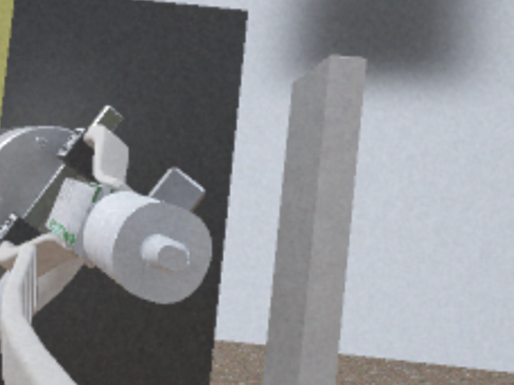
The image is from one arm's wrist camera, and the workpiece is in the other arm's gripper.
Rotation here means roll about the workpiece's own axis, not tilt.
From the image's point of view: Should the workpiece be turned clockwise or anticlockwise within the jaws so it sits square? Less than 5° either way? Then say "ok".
Clockwise
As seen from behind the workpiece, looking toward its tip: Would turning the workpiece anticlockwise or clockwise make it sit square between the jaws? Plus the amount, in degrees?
Anticlockwise, 15°
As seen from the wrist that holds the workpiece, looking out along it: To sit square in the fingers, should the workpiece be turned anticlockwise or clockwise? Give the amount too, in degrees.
Anticlockwise, 15°
